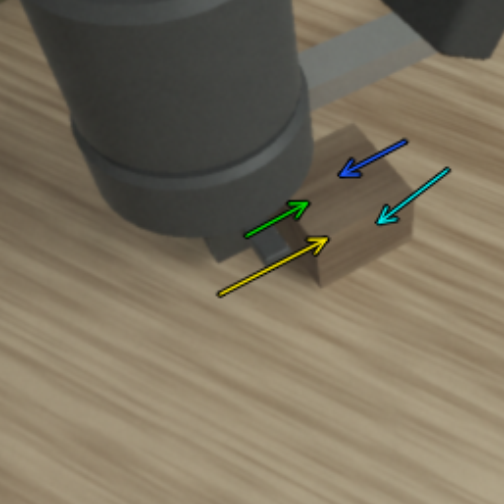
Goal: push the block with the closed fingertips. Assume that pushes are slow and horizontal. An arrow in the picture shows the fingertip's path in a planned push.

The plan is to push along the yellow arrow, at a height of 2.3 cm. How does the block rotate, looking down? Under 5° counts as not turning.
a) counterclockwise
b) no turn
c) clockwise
a
